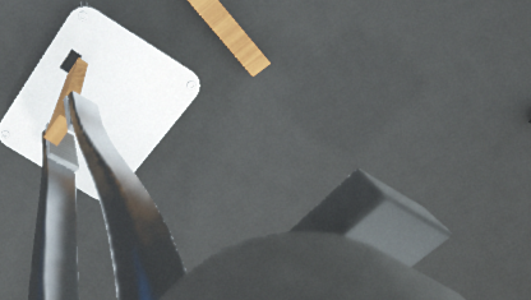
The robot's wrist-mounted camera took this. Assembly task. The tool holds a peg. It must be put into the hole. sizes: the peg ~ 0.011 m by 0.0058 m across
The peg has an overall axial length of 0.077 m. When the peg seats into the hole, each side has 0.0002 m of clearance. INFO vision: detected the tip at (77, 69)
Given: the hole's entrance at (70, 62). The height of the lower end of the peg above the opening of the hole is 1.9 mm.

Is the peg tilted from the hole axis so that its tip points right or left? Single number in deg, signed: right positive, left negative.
3.6

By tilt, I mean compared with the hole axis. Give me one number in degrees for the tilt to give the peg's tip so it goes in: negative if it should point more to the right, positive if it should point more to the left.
+3.6°

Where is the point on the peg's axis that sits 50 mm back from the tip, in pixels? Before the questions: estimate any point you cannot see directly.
(66, 104)

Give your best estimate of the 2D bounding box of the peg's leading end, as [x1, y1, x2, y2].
[66, 57, 88, 81]

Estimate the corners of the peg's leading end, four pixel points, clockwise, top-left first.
(78, 57), (88, 63), (76, 81), (66, 74)

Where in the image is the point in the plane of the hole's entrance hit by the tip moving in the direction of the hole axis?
(77, 68)

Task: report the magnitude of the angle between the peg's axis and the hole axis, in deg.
3.7 deg
